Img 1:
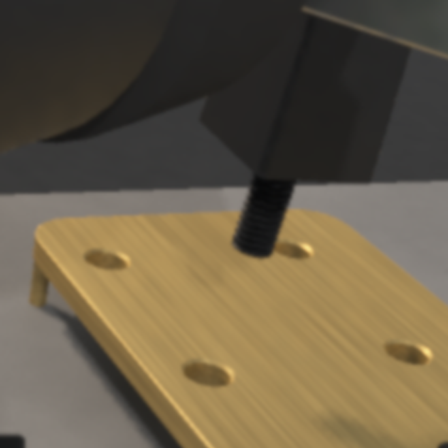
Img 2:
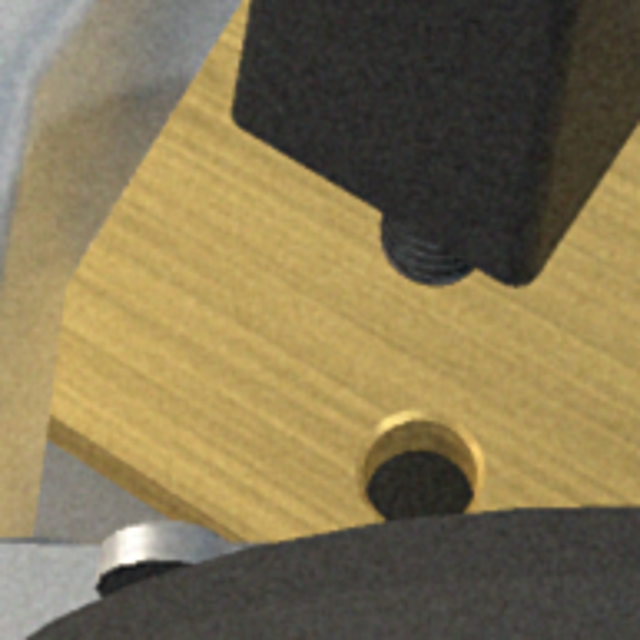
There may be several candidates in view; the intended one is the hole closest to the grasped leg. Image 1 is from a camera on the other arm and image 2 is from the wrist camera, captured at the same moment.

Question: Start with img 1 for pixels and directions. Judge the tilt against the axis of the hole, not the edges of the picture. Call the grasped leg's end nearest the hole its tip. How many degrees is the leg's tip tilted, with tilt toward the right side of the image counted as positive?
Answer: -5°

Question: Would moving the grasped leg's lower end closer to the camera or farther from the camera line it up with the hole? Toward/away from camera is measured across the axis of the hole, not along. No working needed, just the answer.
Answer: Closer

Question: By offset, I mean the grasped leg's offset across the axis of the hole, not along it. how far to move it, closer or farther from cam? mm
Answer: closer, 6.4 mm
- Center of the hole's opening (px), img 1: (207, 372)
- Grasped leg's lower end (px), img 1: (251, 248)
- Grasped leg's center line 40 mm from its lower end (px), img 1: (309, 73)
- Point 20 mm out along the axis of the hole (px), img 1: (224, 295)
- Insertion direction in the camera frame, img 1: [-0.16, 0.79, 0.59]
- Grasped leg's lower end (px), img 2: (431, 241)
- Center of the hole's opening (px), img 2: (420, 471)
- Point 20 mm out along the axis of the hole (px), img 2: (424, 368)
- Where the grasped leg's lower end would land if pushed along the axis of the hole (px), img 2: (425, 401)
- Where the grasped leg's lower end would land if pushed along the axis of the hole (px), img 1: (225, 362)
